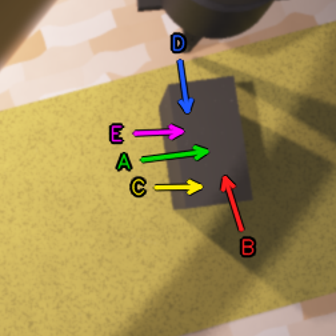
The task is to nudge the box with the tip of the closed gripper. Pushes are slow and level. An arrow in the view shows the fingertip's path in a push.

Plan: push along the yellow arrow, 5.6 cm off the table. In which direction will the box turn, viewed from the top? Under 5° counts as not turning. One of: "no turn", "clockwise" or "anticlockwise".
anticlockwise
